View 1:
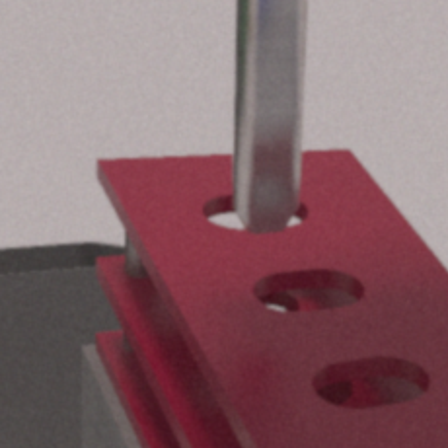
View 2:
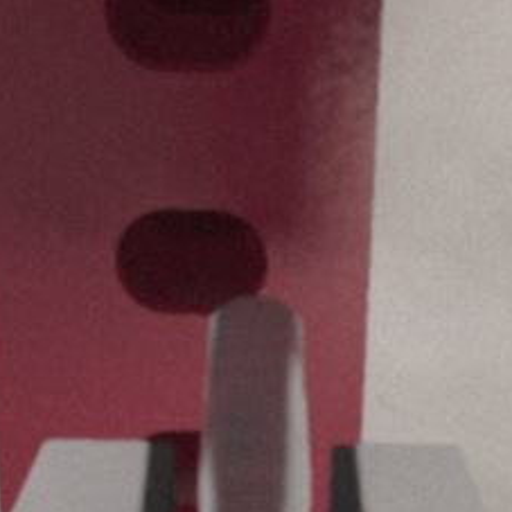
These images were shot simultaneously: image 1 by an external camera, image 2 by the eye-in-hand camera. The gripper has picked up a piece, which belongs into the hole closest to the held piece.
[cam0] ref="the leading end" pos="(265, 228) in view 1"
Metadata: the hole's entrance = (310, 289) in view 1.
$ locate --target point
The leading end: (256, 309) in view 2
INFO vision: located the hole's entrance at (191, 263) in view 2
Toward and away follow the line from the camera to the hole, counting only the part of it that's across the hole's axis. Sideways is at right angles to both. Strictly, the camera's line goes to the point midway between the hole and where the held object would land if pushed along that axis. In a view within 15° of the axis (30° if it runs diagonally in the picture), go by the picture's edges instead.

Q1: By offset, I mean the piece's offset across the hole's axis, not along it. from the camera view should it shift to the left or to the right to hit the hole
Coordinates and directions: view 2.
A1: to the left
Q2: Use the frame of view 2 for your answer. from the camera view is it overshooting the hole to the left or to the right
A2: to the right
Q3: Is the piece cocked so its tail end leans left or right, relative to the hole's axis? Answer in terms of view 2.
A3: right
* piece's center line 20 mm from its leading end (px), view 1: (269, 105)
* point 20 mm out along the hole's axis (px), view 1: (320, 176)
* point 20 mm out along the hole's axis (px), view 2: (176, 344)
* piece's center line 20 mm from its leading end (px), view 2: (255, 404)
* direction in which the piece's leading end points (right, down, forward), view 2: [0.00, -0.54, 0.84]
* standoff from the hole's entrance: 11.7 mm
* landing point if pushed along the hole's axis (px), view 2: (260, 264)
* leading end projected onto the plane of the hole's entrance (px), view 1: (260, 295)
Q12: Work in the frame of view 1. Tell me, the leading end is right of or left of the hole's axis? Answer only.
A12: left
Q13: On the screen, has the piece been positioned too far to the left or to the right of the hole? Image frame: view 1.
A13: It has been positioned too far to the left.
